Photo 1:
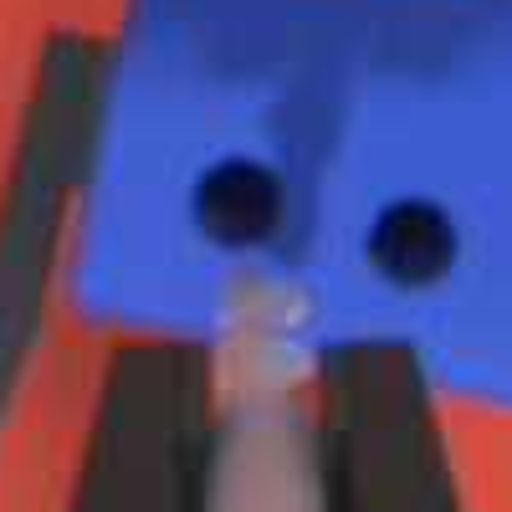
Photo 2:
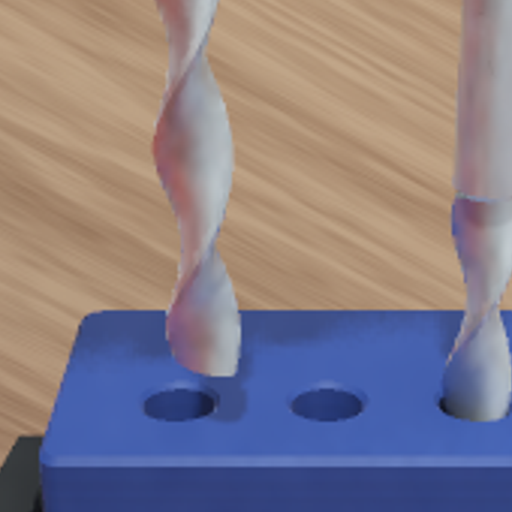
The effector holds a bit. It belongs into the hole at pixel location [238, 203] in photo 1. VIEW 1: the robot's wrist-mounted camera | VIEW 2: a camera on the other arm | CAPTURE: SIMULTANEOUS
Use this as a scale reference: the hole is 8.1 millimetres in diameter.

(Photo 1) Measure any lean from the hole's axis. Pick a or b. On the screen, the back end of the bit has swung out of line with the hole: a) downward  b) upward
a

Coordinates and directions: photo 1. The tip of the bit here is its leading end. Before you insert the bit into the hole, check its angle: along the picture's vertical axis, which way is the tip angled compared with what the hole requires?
Up

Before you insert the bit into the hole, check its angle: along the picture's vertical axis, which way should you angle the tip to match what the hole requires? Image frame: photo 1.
Down

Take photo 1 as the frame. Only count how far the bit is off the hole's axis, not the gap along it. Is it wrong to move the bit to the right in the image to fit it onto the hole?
Yes

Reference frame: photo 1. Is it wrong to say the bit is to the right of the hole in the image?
No

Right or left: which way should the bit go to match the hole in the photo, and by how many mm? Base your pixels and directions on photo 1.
Left, 2.1 mm

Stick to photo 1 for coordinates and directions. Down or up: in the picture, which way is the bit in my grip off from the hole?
down
